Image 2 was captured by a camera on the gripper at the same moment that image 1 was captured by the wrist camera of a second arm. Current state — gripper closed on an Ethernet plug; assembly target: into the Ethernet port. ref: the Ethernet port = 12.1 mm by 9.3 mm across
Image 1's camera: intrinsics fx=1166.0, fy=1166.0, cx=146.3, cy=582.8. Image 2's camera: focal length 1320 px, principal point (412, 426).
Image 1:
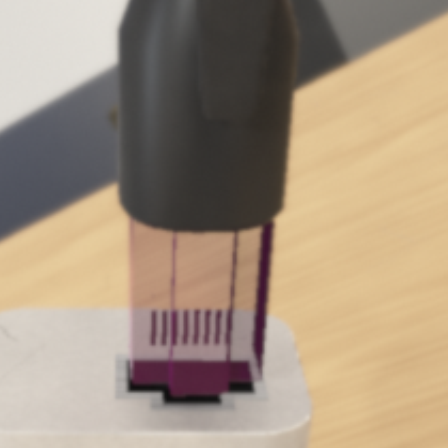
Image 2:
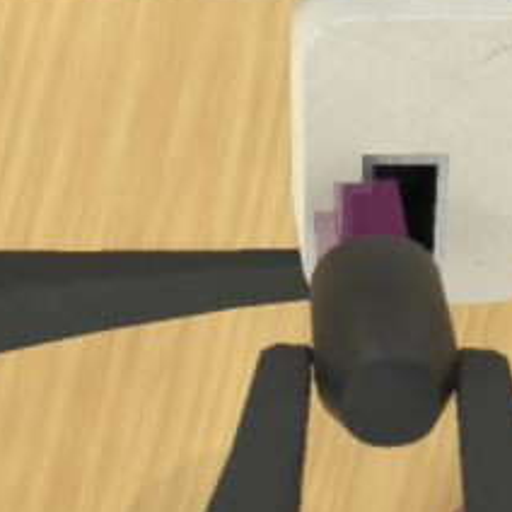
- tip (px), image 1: (193, 366)
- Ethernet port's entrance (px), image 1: (189, 376)
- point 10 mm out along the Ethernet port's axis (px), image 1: (193, 276)
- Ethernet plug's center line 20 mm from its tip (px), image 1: (203, 144)
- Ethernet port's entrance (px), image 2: (403, 216)
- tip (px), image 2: (366, 230)
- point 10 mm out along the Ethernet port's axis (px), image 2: (416, 256)
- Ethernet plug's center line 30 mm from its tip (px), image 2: (387, 376)
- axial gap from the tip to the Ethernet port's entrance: 3 mm
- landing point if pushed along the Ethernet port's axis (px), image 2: (362, 217)
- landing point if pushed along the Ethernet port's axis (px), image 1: (192, 398)
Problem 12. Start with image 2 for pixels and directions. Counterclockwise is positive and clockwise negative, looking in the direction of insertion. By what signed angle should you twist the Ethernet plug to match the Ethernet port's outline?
-3°
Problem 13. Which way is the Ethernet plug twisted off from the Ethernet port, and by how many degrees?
Counterclockwise, 3°
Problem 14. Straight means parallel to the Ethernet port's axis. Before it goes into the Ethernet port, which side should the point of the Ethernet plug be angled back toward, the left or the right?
It should be angled back toward the left.
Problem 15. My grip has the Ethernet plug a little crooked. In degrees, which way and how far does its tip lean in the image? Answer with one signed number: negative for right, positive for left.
-2°
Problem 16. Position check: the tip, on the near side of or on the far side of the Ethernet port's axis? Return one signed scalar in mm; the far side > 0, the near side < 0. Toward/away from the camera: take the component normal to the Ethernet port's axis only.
-1
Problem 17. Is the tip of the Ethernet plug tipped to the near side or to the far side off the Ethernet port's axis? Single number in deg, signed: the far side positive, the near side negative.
1
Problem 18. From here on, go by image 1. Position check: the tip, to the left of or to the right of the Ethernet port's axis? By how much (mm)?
0 mm
